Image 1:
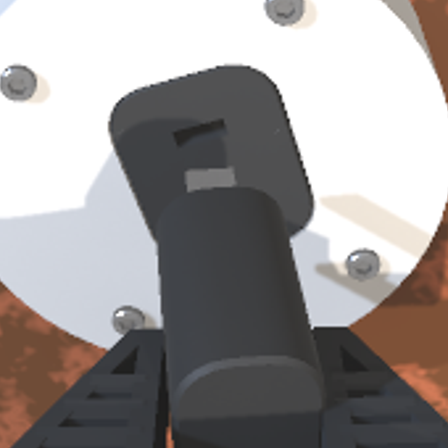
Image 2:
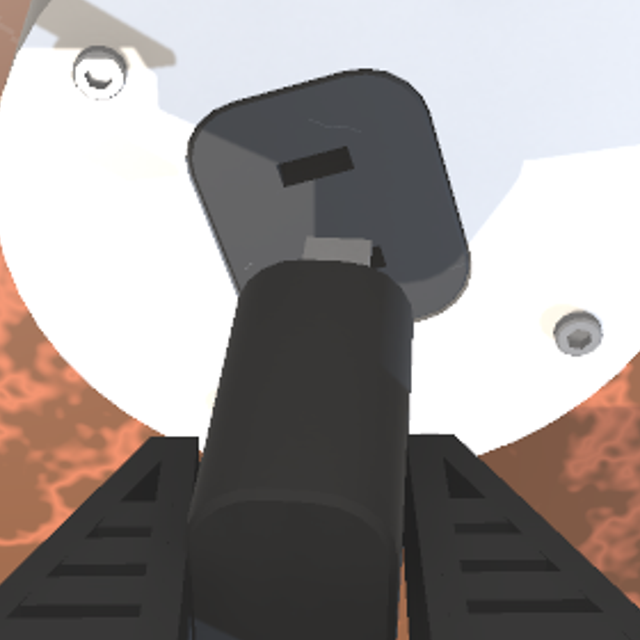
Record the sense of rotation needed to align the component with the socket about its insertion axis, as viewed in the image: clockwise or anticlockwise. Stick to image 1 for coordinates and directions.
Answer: anticlockwise
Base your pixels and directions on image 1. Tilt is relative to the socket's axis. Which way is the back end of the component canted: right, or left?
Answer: It's canted right.
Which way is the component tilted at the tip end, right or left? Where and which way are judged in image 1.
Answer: Left
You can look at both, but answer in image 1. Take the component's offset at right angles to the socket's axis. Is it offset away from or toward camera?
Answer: Toward
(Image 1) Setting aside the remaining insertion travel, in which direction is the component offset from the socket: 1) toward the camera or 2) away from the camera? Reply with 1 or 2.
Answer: 1
